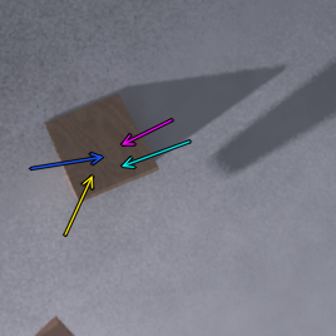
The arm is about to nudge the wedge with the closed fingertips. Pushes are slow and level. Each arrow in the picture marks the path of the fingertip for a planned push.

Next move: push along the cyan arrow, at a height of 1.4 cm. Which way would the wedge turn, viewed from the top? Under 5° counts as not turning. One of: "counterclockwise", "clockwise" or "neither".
clockwise

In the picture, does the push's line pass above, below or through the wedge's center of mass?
Below it

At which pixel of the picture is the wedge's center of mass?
[103, 156]

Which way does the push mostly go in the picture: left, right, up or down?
left

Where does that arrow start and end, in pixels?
From [189, 141] to [123, 165]
